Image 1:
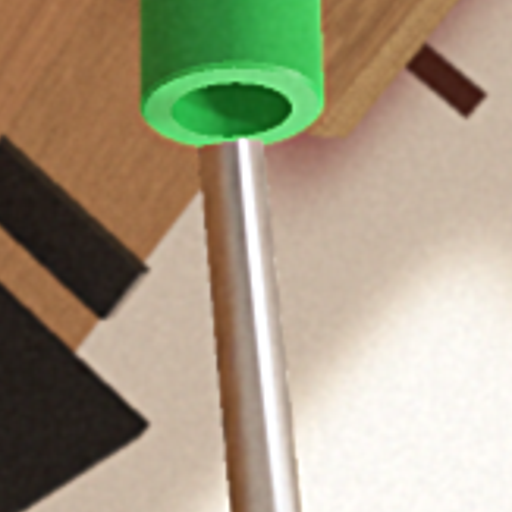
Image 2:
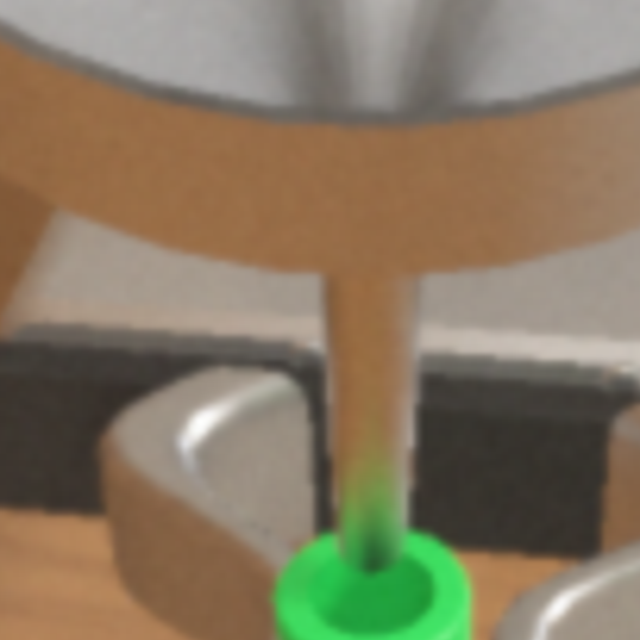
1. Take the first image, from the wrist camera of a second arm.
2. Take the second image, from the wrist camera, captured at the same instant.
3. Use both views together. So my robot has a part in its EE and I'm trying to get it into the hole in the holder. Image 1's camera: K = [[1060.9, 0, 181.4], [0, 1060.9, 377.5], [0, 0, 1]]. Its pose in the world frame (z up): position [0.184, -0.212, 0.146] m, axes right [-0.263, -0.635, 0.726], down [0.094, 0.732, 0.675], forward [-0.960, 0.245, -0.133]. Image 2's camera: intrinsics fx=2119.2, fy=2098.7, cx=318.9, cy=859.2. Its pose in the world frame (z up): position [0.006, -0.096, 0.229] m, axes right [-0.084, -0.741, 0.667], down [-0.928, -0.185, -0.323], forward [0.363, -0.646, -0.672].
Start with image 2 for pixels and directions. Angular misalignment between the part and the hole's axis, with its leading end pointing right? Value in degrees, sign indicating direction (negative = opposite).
-1
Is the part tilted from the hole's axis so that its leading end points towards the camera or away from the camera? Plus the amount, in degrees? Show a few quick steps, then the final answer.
If it were straight, the part would be seen about 47° from end-on
It's seen about 26° from end-on
Its back end leans 47 - 26 = 21° towards the camera, so its leading end points away from the camera
=> away, 21°
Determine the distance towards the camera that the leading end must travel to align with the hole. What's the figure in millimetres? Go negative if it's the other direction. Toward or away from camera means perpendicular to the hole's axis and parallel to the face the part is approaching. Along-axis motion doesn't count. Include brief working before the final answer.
Image 2: leading end at (370, 542), hole at (371, 591)
Image 1: leading end at (230, 143), hole at (231, 111)
Let g be the gap along the axis, d the offset away from image 2's camera, and s the offset to the right in image 2
s ≈ 0.1 mm
In image 2 it looks 4.0 mm out along the axis: 0.71 g + 0.7 d = 4.0
In image 1 it looks 2.7 mm out along the axis: 0.9 g - 0.43 d - 0.07 s = 2.7
Solving: g = 3.9 mm, d = 1.8 mm
=> 1.8
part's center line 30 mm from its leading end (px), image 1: (263, 480)
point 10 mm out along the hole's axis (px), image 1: (233, 217)
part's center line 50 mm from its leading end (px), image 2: (373, 171)
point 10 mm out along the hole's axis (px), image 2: (367, 501)
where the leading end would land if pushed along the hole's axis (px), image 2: (372, 576)
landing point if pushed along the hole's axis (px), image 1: (229, 102)
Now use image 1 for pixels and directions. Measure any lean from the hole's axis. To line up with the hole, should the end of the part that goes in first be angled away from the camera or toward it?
away
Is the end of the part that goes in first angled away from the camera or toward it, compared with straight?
toward
